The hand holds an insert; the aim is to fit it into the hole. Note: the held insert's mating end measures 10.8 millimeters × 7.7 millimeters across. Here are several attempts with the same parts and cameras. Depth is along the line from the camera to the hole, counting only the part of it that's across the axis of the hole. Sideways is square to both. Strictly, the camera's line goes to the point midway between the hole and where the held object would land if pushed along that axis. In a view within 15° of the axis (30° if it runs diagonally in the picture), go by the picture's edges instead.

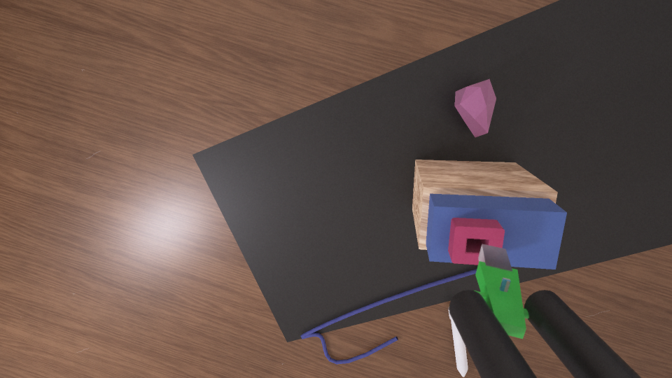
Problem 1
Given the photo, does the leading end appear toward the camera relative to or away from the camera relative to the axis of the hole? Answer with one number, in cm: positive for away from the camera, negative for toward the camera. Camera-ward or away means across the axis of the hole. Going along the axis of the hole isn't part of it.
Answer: -0.2

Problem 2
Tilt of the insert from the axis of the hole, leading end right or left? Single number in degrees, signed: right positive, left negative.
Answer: 7.5

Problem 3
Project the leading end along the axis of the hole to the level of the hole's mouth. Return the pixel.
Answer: [484, 240]

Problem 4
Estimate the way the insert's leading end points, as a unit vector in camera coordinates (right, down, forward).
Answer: [0.28, -0.30, 0.91]

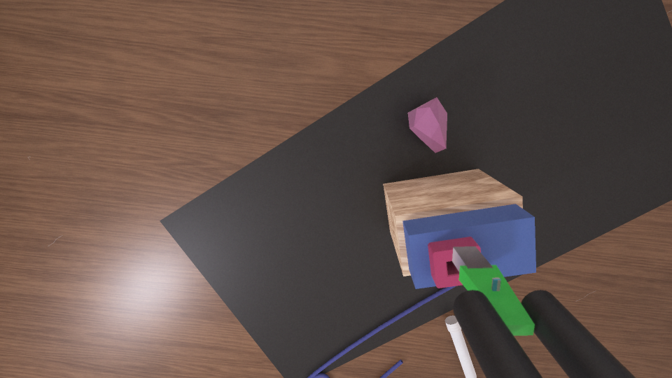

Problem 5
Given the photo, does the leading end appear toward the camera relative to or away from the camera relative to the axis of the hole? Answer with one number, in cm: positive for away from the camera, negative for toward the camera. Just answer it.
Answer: -1.3

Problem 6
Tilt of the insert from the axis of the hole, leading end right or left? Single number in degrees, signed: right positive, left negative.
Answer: -0.8

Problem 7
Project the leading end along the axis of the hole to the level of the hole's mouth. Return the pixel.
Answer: [456, 243]

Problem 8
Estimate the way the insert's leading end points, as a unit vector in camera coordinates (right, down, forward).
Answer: [0.00, -0.29, 0.96]

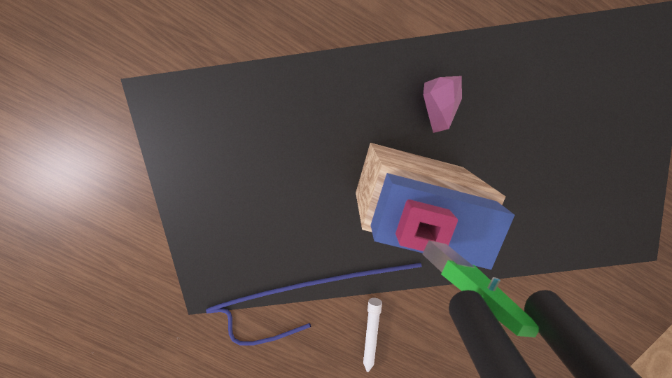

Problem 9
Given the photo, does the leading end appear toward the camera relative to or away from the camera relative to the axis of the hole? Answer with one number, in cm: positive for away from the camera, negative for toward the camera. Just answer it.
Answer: 0.3

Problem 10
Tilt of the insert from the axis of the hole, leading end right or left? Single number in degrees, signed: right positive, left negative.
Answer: -13.9

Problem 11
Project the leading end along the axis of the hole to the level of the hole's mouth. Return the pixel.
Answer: [428, 238]

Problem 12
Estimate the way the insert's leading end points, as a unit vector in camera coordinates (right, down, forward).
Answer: [-0.34, -0.35, 0.87]

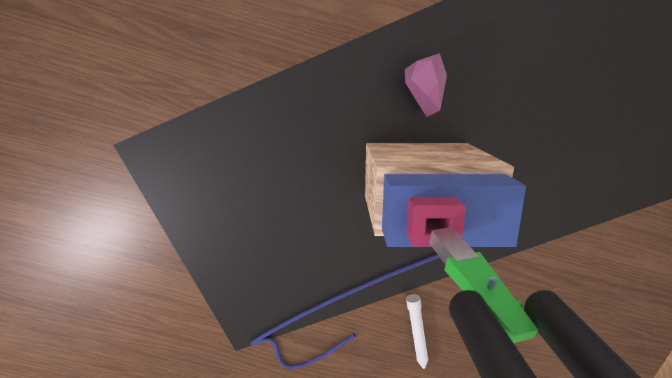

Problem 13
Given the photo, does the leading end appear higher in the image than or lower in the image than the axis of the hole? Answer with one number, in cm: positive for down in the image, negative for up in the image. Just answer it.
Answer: 0.2

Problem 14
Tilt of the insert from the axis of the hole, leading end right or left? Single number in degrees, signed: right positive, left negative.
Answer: -16.1

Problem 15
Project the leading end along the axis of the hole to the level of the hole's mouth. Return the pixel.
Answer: [437, 230]

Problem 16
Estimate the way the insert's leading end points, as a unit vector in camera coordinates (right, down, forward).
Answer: [-0.28, -0.51, 0.81]

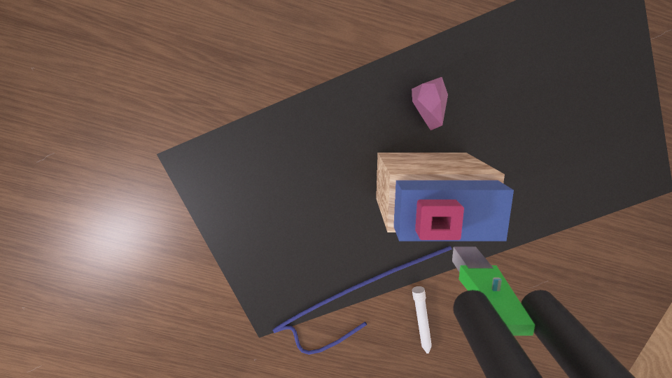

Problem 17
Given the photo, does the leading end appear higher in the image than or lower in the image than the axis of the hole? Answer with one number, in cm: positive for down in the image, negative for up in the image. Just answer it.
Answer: 0.0

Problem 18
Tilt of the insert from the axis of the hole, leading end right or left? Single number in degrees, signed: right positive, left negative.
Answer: 0.0

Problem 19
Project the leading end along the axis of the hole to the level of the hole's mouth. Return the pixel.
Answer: [441, 223]

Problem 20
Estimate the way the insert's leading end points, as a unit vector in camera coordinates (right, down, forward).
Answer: [0.00, -0.29, 0.96]

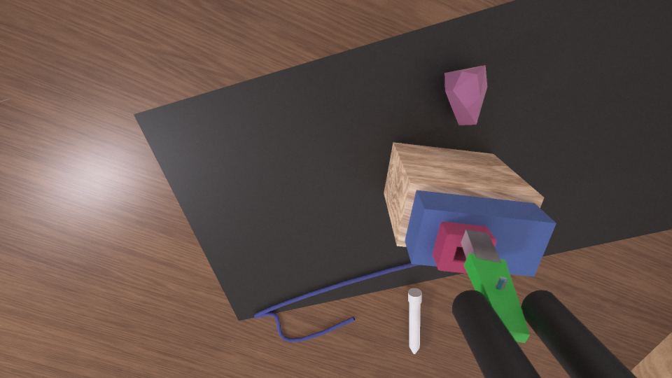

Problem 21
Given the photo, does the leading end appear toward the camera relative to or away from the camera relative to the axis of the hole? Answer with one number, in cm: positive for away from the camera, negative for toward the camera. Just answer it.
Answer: -0.8

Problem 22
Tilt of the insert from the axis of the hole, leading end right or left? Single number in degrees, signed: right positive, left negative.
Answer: 6.1

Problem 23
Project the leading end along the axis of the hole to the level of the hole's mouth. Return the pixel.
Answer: [473, 236]

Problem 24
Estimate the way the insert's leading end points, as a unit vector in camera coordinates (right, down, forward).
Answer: [0.09, -0.47, 0.87]

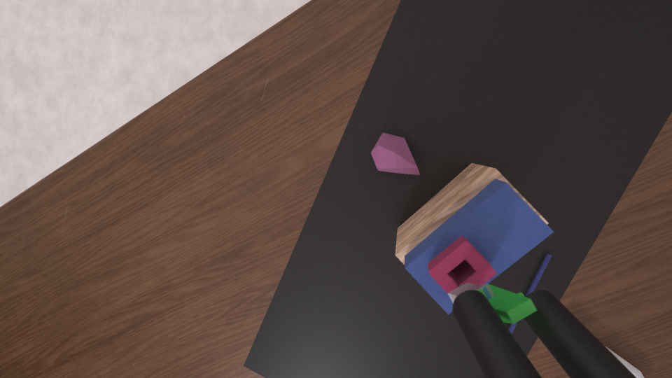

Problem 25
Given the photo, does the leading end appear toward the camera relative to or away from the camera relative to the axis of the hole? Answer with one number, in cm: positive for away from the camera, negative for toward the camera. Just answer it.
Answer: 0.9

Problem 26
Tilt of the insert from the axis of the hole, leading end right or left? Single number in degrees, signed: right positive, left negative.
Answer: -17.7

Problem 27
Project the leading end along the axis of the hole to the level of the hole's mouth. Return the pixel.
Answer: [459, 293]

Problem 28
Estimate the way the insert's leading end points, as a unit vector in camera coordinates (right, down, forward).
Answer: [-0.03, 0.19, 0.98]

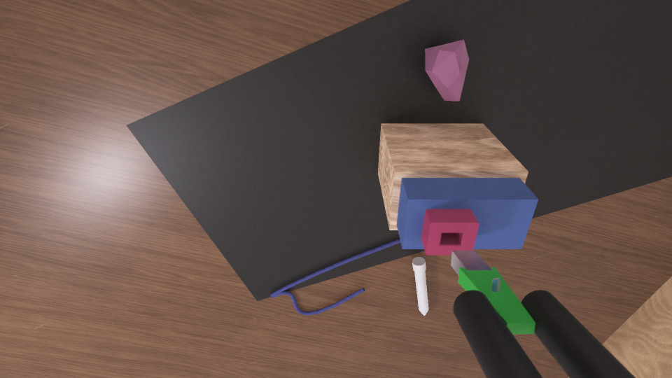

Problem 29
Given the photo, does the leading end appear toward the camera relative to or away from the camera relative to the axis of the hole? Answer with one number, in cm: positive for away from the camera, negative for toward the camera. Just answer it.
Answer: 0.2

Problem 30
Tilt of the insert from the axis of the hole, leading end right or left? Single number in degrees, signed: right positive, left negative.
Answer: -8.3

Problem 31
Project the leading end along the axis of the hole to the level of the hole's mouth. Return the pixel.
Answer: [454, 240]

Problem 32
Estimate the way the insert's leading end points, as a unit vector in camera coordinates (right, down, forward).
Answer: [-0.01, -0.24, 0.97]
